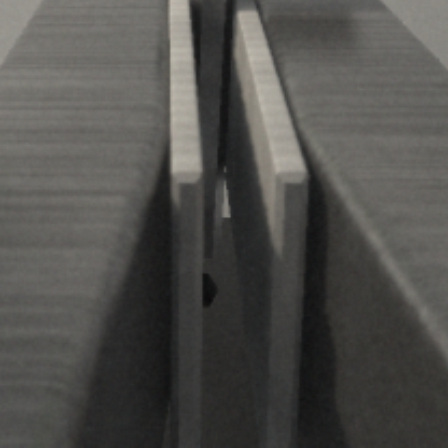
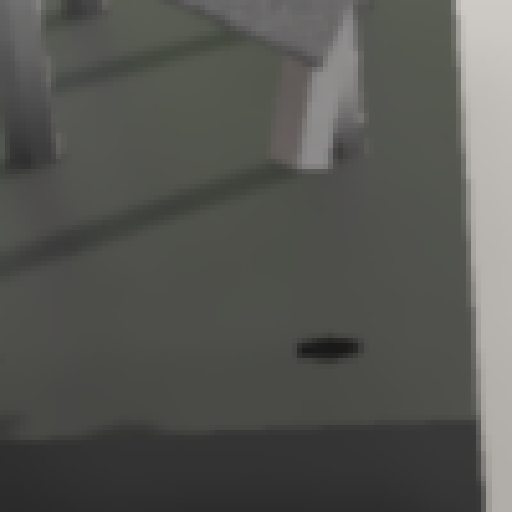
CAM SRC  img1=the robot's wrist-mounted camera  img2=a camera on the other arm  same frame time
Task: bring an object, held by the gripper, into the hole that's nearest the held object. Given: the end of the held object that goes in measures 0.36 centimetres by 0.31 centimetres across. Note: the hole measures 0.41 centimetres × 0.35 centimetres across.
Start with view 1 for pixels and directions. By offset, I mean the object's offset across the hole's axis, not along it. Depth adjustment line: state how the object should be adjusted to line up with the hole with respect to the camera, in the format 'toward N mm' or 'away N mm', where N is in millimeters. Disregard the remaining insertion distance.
away 1 mm

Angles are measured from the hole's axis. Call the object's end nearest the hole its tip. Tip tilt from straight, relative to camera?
14° toward the camera.

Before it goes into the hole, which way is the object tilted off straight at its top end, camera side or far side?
Far side
